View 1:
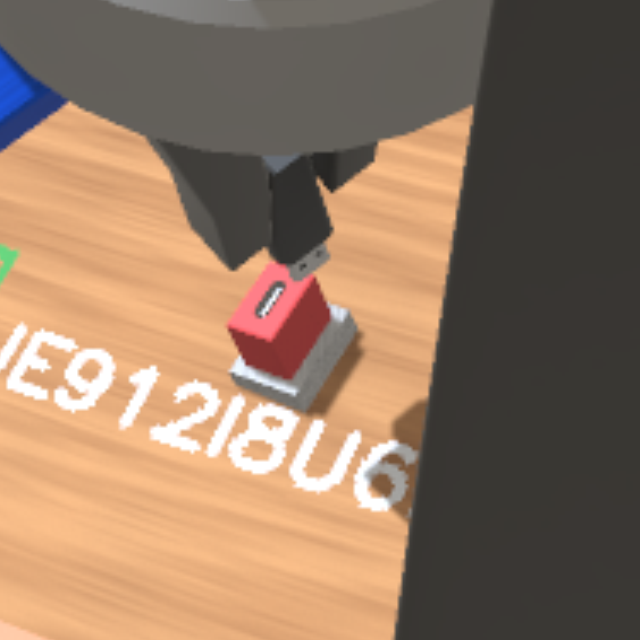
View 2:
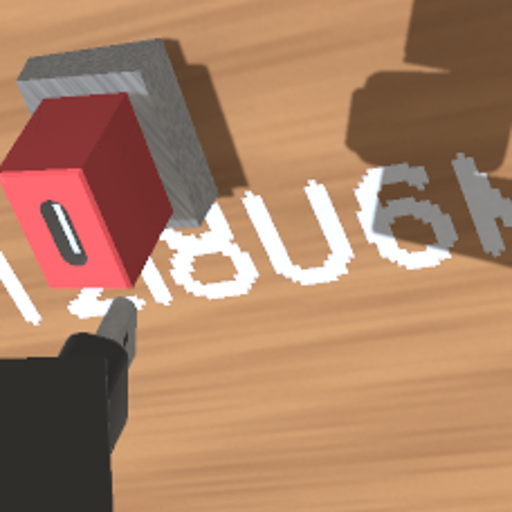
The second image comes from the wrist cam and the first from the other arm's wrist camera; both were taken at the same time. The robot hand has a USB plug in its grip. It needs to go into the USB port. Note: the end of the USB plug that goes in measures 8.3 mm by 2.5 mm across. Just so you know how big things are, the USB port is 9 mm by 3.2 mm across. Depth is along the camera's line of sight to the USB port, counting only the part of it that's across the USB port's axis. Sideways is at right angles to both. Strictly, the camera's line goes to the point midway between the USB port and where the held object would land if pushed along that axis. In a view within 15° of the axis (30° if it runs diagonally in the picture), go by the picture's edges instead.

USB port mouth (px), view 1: [270, 299]
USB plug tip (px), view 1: [310, 268]
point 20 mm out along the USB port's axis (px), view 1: [238, 230]
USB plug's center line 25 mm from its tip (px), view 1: [276, 173]
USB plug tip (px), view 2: [124, 326]
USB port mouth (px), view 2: [63, 233]
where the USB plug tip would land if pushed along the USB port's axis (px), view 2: [176, 227]
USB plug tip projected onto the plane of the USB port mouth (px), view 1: [331, 317]
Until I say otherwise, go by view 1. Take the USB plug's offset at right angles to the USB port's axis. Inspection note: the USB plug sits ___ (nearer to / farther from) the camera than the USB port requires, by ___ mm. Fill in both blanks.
Nearer to, 10 mm
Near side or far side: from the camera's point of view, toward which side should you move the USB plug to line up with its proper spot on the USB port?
Far side
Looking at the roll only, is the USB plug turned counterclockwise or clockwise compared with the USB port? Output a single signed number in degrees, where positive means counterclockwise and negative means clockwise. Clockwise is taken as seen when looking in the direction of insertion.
-20
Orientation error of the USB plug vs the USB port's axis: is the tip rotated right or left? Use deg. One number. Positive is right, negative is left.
-2
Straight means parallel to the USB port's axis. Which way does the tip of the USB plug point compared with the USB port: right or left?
Left
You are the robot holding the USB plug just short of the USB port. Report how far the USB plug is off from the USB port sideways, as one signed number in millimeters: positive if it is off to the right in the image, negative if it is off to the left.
+9 mm
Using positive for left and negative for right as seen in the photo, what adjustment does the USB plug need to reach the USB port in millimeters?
+9 mm
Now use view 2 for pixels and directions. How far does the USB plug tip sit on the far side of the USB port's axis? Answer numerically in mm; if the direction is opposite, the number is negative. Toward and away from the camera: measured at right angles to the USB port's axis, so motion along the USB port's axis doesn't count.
-9
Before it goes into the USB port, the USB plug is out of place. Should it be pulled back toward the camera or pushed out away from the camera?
Pushed out
